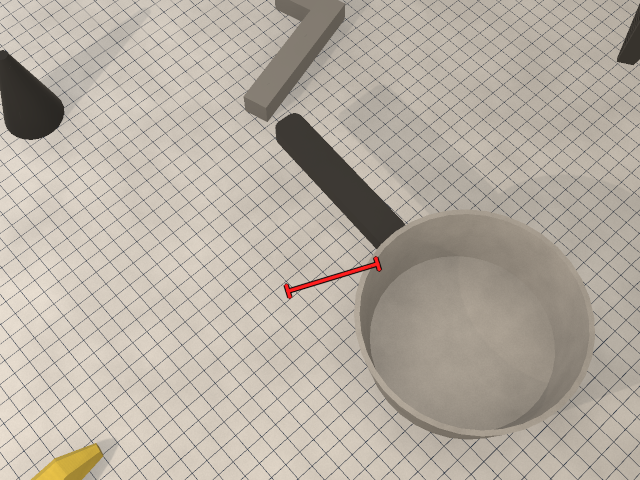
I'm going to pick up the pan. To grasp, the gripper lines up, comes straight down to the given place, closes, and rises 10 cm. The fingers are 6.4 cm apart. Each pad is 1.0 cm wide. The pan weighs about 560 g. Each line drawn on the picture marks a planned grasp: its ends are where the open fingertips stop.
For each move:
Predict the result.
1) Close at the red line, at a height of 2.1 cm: A finger hits the pan on the way in.
